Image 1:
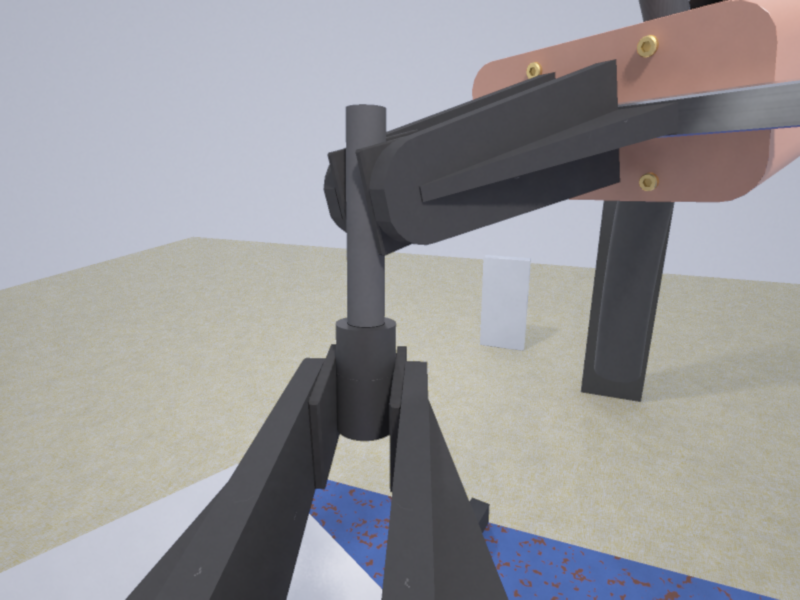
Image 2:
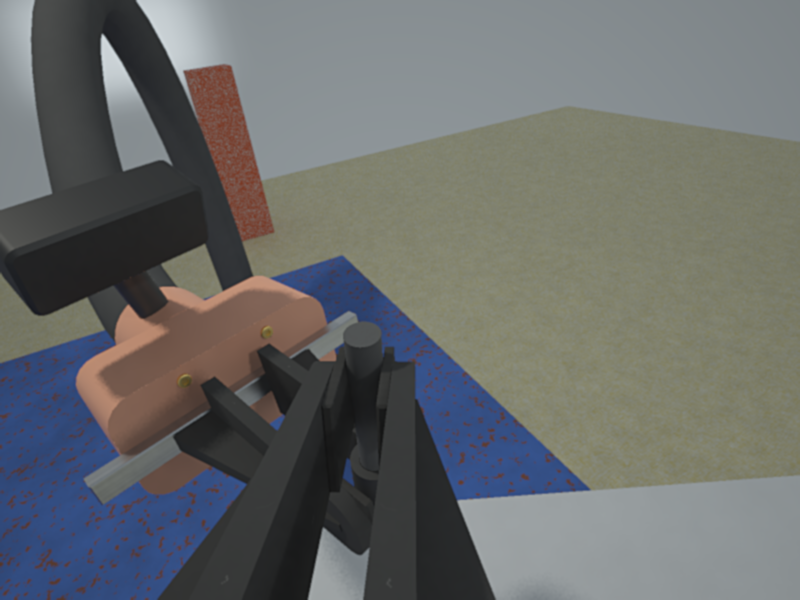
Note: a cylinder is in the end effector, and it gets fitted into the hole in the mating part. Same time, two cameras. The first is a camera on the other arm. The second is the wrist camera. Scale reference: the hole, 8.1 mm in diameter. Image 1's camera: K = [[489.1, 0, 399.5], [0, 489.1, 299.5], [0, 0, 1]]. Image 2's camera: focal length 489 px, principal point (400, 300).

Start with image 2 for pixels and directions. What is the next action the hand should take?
It's lined up and straight, so push it straight in.
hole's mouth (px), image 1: (366, 322)
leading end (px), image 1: (366, 322)
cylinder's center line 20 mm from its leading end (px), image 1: (366, 226)
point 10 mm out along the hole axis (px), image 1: (366, 276)
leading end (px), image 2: (374, 457)
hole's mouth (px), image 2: (374, 457)
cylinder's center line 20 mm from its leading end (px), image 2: (369, 406)
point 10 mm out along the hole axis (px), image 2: (372, 433)
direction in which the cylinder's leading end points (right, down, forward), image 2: [0.03, 0.79, 0.61]
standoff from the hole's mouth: 0 mm
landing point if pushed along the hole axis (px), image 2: (374, 457)
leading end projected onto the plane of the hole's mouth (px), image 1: (366, 322)
